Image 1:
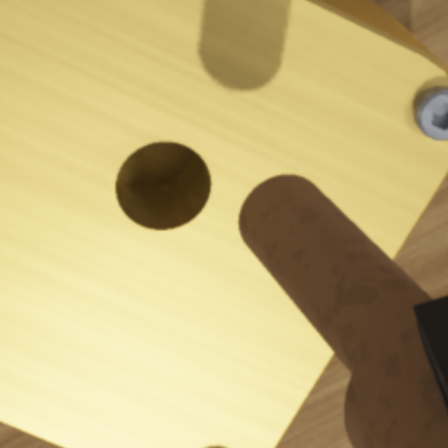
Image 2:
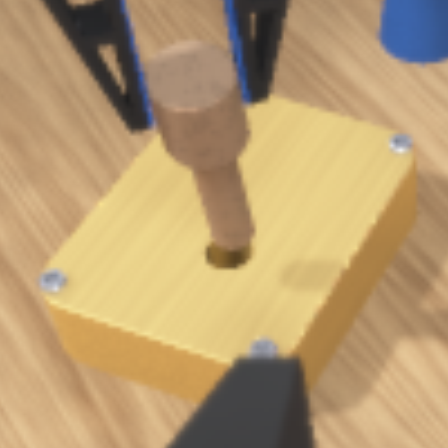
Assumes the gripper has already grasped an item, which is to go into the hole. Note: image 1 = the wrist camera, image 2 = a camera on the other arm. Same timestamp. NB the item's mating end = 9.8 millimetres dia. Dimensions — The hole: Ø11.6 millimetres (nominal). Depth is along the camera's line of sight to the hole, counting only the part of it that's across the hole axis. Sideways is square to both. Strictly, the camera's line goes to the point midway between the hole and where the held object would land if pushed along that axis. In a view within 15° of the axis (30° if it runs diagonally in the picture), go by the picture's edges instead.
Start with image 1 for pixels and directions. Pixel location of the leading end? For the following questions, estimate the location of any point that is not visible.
(276, 210)
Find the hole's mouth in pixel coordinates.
(163, 186)
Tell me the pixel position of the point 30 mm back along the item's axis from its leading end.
(411, 357)
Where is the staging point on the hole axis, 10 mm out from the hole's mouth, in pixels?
(175, 222)
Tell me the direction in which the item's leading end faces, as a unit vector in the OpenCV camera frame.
[-0.18, -0.31, 0.93]
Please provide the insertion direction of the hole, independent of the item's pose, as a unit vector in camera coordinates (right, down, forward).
[0.00, -0.31, 0.95]
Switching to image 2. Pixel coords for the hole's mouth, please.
(229, 252)
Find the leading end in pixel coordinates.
(234, 235)
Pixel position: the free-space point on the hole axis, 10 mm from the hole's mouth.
(222, 222)
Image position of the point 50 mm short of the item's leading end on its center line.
(192, 86)
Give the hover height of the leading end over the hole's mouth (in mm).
15.5 mm
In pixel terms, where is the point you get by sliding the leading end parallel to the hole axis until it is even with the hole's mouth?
(243, 282)
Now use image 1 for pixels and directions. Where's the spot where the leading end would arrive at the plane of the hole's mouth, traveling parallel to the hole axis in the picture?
(248, 155)
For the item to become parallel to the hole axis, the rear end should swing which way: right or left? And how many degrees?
Left, 9°
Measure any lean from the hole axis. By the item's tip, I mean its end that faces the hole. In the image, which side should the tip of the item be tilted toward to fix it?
Right
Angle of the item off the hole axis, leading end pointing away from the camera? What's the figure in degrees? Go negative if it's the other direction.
-4
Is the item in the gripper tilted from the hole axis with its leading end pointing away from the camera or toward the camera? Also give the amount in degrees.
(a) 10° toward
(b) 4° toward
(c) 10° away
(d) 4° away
b
